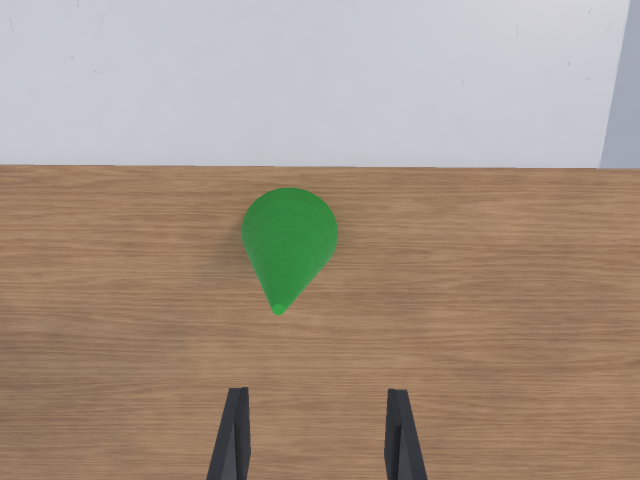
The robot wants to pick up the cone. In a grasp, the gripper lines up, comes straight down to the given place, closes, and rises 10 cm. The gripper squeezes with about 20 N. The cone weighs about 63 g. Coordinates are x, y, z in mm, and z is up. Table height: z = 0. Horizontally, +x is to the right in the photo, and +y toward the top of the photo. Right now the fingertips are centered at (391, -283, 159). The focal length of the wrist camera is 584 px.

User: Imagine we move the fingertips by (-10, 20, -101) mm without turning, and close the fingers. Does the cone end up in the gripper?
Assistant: No.
